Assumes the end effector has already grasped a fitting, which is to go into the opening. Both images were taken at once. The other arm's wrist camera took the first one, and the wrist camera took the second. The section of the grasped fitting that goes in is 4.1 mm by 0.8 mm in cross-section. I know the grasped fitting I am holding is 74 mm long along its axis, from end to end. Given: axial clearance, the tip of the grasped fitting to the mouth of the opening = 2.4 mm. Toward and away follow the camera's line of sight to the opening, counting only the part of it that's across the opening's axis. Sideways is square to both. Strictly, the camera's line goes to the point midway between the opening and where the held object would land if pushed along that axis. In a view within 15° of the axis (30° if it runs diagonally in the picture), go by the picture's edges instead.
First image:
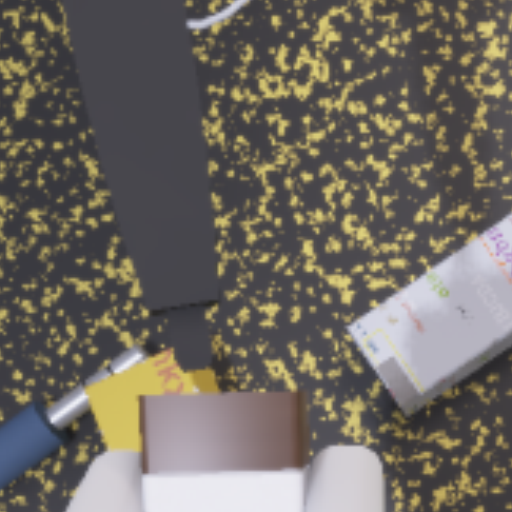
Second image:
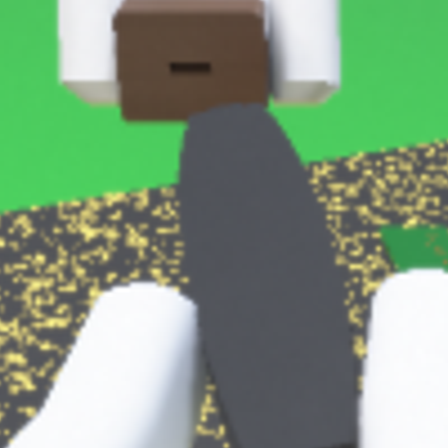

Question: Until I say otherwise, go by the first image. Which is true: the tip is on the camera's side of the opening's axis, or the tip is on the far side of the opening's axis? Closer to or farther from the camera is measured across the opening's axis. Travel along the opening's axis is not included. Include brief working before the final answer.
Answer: The first image: tip at x=196, y=370, opening at x=227, y=392
The second image: tip at x=224, y=107, opening at x=190, y=68
Let g be the gap along the axis, d the offset away from the first image's camera, and s the offset to the right in the first image
s ≈ -3.0 mm
In the first image it looks 2.4 mm out along the axis: 1.0 g = 2.4
In the second image it looks 2.5 mm out along the axis: 0.29 g + 0.8 d + 0.52 s = 2.5
Solving: g = 2.4 mm, d = 4.2 mm
Answer: Far side
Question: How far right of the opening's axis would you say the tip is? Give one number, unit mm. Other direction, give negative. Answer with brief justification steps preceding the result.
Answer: Tip at x=196, y=370, opening at x=227, y=392
Gap along the axis ≈ 2.4 mm
Pushed straight in, it lands at x=197, y=393
Its miss has a component of 29.4 px left
Scale that way ≈ 9.84 px/mm
Offset = 29.4 / 9.84 = 3.0 mm
Answer: -3.0
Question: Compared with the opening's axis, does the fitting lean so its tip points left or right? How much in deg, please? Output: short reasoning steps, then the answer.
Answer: Tip at x=196, y=370
30 mm back along its center line: x=140, y=81
If it were straight, that would be at x=184, y=74
The difference has a component of 44.9 px left
At about 9.98 px/mm, that's 44.9 / 9.98 = 4.5 mm
Its tail end leans asin(4.5 / 30) = 9° that way, so its tip points right
Answer: 9° right
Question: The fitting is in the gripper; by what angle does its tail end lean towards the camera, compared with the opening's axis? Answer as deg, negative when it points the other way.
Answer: -3
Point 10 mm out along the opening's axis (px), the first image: x=223, y=292
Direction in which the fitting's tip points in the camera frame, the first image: [0.18, 0.98, 0.06]
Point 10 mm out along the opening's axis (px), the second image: x=179, y=95
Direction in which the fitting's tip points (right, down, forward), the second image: [-0.25, -0.45, 0.86]
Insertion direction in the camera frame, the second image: [-0.09, -0.43, 0.90]
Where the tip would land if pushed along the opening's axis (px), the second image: x=226, y=100
